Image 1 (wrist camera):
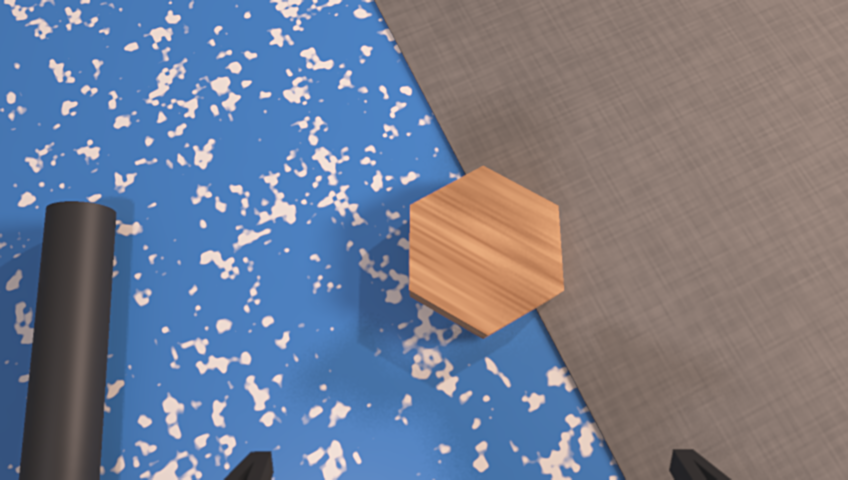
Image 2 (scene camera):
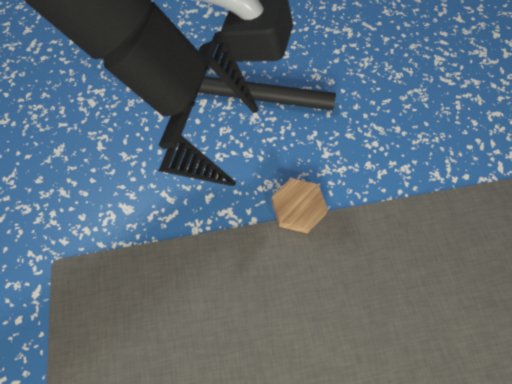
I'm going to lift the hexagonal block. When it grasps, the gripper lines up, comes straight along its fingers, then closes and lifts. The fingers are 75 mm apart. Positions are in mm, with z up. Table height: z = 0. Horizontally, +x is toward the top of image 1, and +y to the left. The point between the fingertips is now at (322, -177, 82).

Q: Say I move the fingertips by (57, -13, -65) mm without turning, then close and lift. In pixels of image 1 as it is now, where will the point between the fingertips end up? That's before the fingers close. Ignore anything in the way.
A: (489, 253)

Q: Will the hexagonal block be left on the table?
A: Yes.
